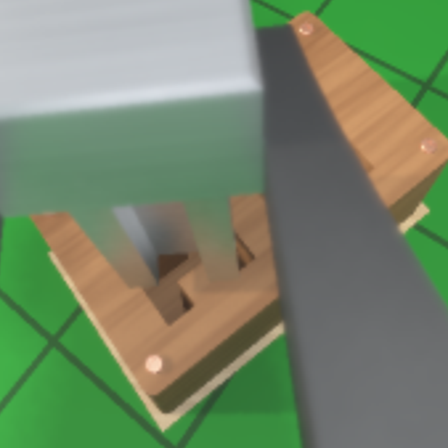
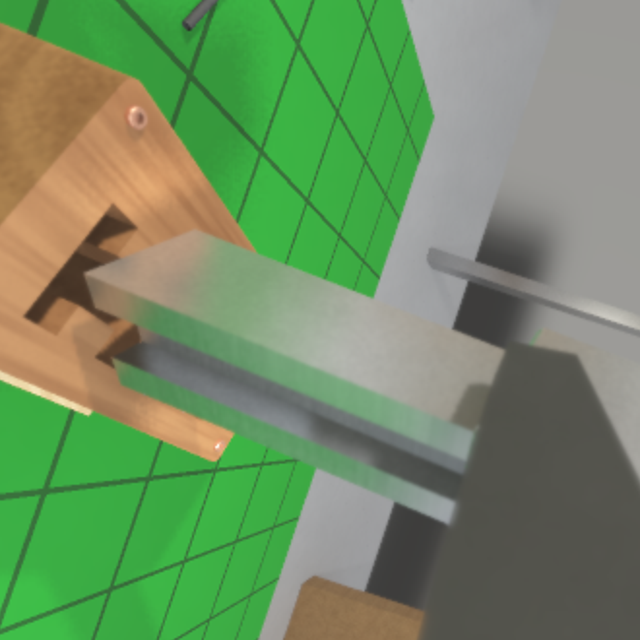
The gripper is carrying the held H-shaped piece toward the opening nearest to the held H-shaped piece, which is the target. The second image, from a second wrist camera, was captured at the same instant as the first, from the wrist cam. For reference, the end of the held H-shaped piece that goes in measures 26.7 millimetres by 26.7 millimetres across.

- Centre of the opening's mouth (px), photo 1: x=179, y=247
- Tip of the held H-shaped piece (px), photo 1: x=180, y=229
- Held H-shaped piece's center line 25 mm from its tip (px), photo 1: x=168, y=198
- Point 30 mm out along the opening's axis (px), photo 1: x=172, y=208
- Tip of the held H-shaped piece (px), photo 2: x=156, y=305
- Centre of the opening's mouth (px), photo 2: x=116, y=293
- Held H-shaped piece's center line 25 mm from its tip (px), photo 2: x=257, y=346
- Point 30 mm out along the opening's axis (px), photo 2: x=241, y=347
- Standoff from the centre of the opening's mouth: 7.5 mm
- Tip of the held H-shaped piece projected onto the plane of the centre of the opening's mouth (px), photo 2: x=125, y=292
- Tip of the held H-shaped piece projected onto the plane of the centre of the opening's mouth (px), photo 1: x=181, y=238
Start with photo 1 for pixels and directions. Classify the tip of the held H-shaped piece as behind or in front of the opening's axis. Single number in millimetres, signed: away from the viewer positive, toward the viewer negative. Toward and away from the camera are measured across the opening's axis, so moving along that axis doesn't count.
2.2
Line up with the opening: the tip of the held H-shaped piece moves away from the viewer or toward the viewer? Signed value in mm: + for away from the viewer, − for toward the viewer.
-2.2
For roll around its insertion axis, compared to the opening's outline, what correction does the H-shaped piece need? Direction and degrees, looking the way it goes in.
Counterclockwise 33°
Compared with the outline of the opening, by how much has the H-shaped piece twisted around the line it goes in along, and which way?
Clockwise, 33°.
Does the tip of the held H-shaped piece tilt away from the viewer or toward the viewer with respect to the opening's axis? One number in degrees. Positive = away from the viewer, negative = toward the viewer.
1
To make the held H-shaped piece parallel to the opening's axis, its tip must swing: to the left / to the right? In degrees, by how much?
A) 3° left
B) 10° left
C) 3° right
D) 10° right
A
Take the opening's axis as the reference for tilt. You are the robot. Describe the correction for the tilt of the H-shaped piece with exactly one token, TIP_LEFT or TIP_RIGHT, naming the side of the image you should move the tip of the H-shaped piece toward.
TIP_LEFT
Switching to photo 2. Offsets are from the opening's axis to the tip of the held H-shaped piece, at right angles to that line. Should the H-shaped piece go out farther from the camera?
No
